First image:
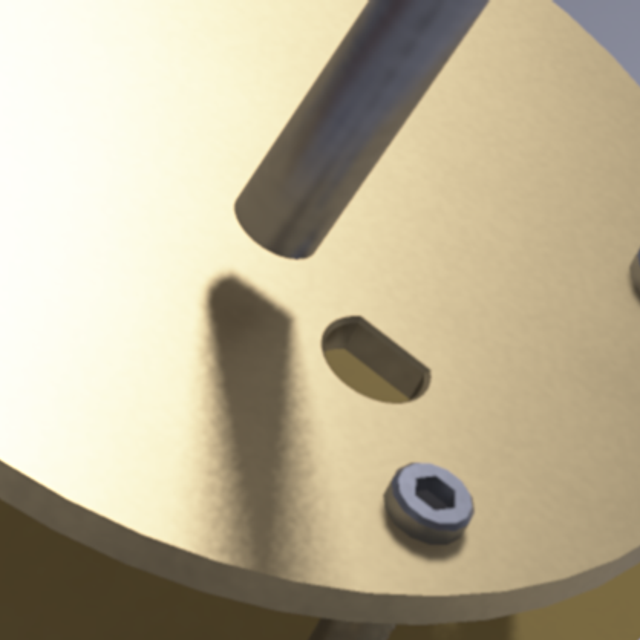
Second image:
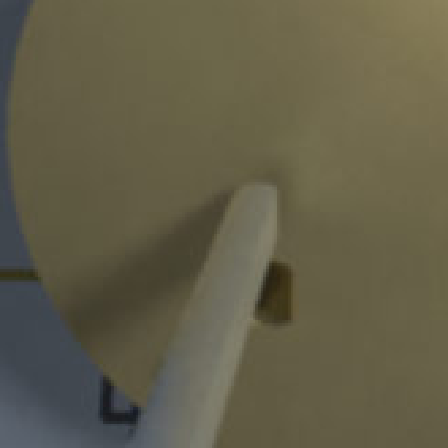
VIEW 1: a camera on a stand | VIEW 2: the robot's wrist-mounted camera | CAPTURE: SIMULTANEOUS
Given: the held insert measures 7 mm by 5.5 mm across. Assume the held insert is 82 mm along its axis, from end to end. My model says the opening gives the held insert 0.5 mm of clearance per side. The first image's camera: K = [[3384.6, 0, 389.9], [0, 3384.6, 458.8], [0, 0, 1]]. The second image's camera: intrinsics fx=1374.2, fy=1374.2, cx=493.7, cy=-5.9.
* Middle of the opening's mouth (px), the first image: (376, 359)
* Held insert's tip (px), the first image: (274, 227)
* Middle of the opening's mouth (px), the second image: (270, 294)
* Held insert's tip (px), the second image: (259, 211)
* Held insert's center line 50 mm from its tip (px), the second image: (180, 433)
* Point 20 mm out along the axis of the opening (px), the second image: (221, 359)
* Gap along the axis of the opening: 4 mm
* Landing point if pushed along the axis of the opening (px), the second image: (269, 200)
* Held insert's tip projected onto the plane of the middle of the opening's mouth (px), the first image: (254, 267)
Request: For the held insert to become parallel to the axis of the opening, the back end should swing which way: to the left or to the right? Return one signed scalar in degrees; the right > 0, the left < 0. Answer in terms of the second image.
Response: -8
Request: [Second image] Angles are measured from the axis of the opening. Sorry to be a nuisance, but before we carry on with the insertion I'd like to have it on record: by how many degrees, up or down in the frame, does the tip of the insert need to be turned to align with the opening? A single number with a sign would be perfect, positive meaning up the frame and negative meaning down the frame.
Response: -4°
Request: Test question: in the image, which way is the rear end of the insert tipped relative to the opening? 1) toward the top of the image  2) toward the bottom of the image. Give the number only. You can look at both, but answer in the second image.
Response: 2
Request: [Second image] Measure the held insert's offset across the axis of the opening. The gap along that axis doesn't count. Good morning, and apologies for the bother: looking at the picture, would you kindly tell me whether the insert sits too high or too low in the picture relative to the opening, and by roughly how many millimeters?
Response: Too high, by 11 mm
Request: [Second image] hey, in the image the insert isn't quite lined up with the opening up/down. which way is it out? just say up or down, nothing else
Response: up
